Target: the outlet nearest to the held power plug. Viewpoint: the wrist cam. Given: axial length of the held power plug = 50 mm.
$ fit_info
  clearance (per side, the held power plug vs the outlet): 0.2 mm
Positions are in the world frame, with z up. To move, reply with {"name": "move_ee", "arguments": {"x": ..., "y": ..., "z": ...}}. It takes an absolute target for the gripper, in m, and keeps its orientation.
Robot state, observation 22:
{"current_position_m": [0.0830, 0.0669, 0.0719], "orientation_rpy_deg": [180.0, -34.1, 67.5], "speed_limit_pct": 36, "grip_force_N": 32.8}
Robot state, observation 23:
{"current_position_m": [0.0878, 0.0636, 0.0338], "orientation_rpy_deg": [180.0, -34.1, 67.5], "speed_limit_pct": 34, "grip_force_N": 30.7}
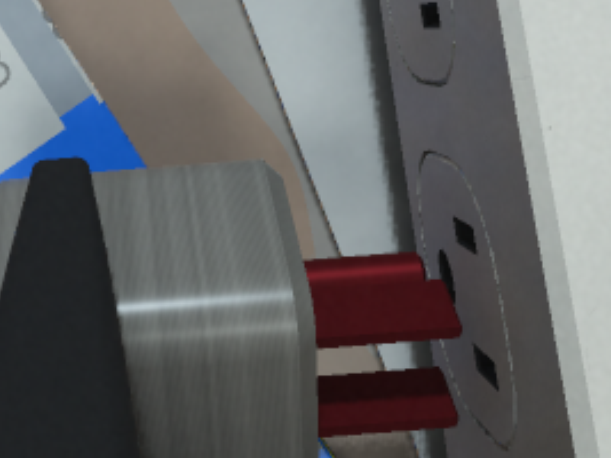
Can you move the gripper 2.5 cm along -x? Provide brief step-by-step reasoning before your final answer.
Now at [0.0878, 0.0636, 0.0338]
Move by [-0.0250, 0.0000, 0.0000]
x: 0.0878 - 0.0250 = 0.0628
y: 0.0636 + 0.0000 = 0.0636
z: 0.0338 + 0.0000 = 0.0338
=> {"name": "move_ee", "arguments": {"x": 0.0628, "y": 0.0636, "z": 0.0338}}
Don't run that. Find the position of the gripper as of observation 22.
[0.0830, 0.0669, 0.0719]
